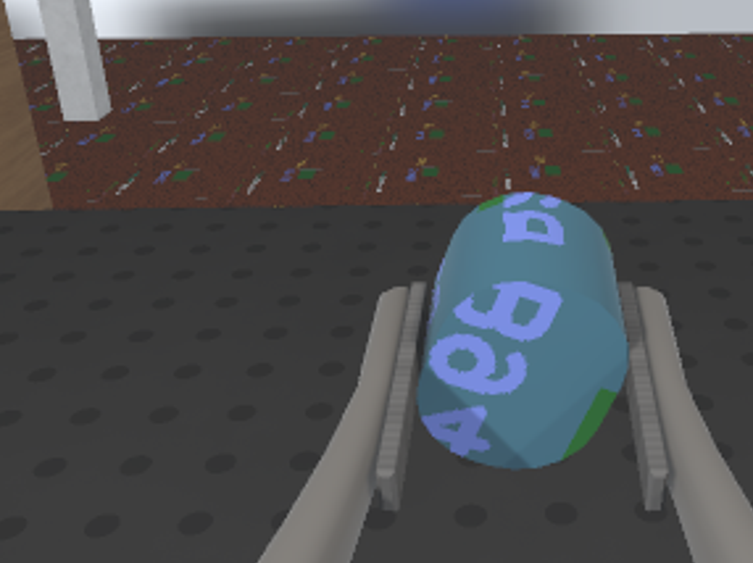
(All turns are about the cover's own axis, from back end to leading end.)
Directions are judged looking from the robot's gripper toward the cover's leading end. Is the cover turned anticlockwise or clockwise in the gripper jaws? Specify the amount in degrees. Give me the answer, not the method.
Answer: 21° clockwise
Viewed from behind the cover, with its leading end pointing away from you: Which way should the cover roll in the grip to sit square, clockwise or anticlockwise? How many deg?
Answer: 21° anticlockwise
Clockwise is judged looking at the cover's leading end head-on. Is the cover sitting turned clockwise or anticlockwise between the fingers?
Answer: anticlockwise
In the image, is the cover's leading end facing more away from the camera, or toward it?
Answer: away
